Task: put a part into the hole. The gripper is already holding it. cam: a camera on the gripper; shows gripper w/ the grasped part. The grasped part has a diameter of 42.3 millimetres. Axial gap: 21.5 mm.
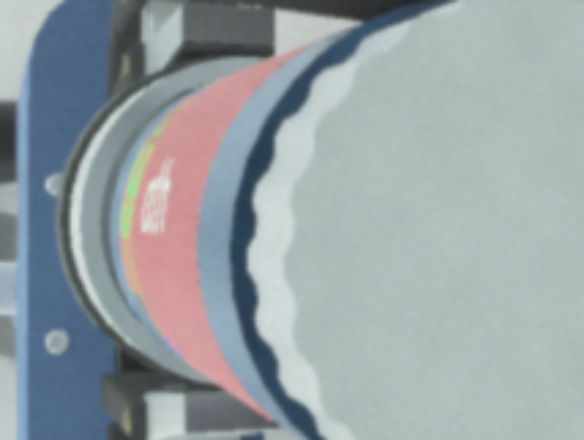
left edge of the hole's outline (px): (100, 223)
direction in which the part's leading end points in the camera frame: [-0.38, -0.01, 0.92]
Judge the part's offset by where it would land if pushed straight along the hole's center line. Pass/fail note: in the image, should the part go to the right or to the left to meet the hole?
To the right
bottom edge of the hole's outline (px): (251, 367)
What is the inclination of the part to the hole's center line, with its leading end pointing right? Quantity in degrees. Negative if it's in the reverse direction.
0.1
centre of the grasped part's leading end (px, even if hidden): (266, 227)
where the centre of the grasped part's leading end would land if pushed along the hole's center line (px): (235, 223)
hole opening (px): (250, 222)
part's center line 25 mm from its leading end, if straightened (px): (310, 232)
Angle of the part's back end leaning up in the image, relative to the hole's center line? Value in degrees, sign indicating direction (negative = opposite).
0.0
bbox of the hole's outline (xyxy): [101, 77, 388, 366]
